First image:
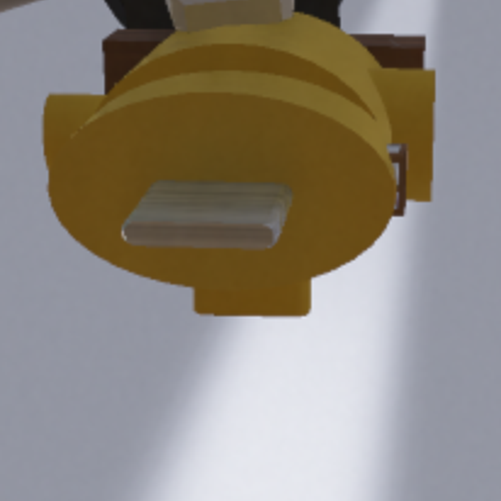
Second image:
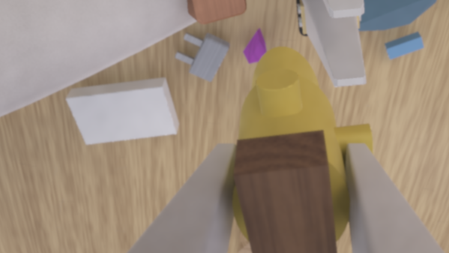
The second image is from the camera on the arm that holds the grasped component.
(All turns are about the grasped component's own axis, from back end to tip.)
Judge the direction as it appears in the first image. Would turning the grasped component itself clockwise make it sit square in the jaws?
no
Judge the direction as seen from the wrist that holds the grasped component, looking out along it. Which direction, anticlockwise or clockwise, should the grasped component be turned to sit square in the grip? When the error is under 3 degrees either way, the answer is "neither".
clockwise
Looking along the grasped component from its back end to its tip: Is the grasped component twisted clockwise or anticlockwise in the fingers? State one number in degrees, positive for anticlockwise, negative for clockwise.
6
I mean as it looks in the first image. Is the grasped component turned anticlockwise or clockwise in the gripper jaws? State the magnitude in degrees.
6 degrees clockwise
